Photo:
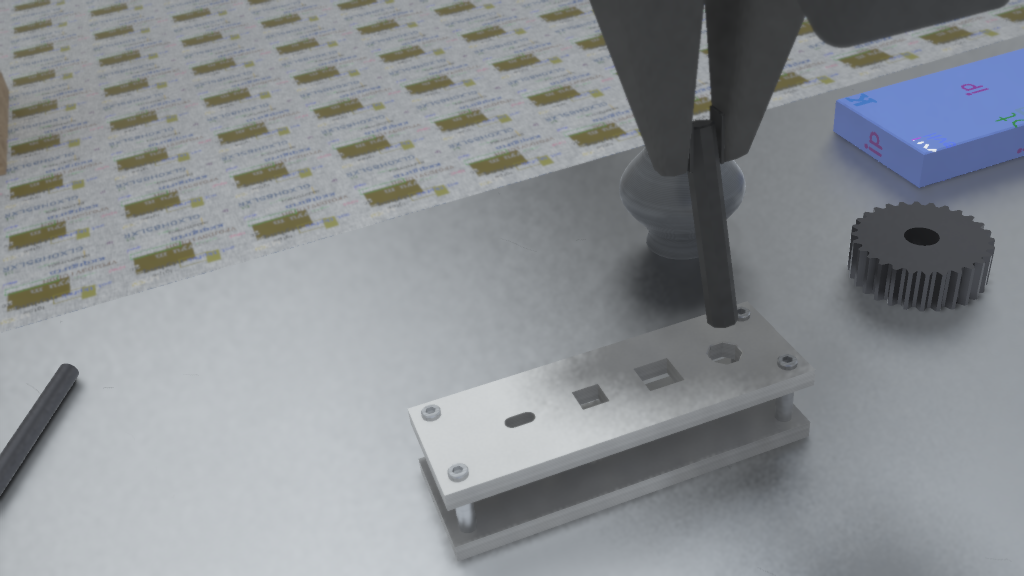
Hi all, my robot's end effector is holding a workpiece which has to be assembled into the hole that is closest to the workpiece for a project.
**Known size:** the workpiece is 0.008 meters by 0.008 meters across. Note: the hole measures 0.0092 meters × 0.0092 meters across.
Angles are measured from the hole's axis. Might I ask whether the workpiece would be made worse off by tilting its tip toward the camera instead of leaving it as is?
Yes

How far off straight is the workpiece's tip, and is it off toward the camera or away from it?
12°, toward the camera

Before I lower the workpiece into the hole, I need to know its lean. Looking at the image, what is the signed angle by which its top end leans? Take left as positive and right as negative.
8°

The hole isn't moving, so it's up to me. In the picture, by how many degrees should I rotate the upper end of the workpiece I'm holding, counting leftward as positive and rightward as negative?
-8°

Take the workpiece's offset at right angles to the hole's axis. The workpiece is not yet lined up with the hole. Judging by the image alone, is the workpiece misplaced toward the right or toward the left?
Toward the left
